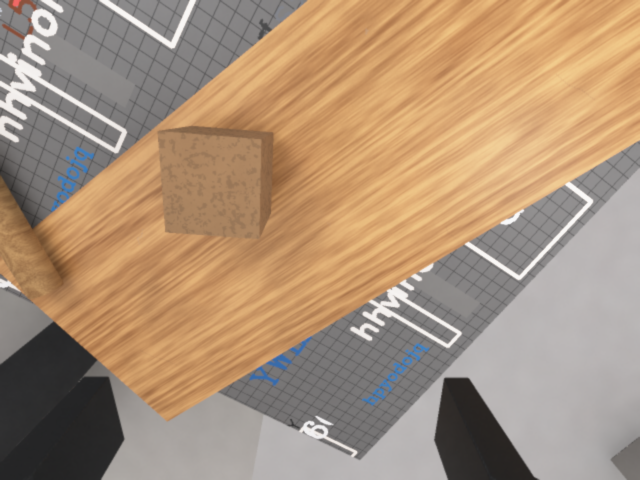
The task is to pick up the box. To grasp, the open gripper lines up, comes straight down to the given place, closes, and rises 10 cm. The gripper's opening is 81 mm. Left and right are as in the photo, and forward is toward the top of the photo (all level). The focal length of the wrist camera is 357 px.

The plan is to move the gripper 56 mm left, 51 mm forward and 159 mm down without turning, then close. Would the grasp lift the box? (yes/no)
yes

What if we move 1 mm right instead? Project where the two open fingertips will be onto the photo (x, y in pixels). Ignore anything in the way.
(121, 409) and (442, 410)

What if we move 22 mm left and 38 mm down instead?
(113, 323) and (343, 324)

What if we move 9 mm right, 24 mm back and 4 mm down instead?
(172, 464) and (455, 464)

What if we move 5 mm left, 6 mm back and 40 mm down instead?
(163, 333) and (387, 334)

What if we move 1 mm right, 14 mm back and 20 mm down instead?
(162, 392) and (416, 393)

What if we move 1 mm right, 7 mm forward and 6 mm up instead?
(100, 406) and (454, 407)

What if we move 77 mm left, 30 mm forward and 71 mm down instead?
(5, 215) and (205, 216)
